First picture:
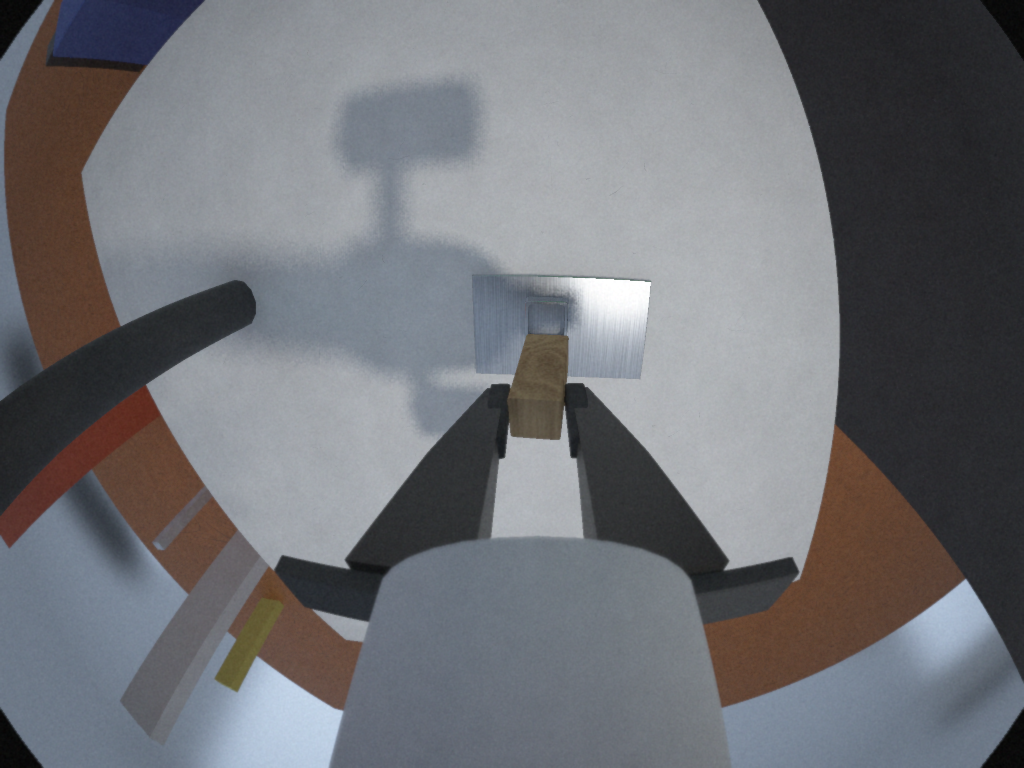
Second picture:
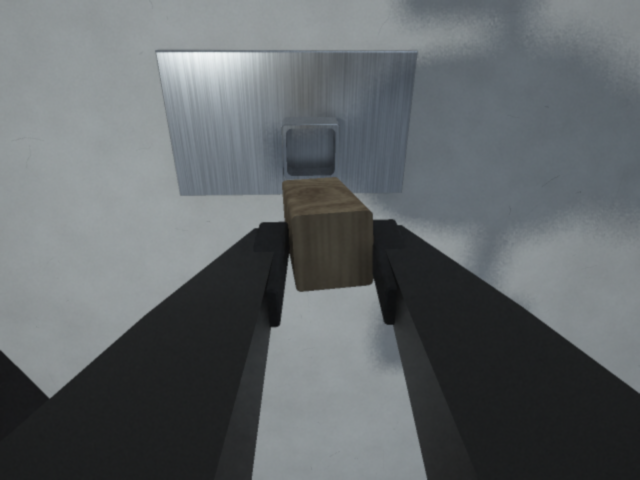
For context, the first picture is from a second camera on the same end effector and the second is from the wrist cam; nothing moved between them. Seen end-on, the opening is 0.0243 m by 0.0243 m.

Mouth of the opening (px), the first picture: (546, 322)
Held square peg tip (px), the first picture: (547, 352)
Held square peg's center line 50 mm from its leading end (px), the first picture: (534, 418)
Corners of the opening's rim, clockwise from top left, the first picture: (528, 303), (565, 304), (563, 340), (527, 339)
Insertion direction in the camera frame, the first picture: [0.10, -0.42, 0.90]
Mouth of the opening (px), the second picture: (310, 152)
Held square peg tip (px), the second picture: (311, 206)
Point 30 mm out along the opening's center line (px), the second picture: (312, 175)
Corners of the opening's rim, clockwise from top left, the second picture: (285, 128), (335, 128), (334, 175), (287, 176)
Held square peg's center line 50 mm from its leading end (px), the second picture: (333, 250)
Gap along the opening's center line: 6.03 cm
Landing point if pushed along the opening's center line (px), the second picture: (308, 154)
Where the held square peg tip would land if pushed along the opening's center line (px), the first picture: (548, 321)
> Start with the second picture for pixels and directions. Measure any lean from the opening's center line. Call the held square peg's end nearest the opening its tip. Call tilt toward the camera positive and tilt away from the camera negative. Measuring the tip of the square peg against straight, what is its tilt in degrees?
-12°
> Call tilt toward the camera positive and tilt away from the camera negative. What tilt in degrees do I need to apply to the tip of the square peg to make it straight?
+12°
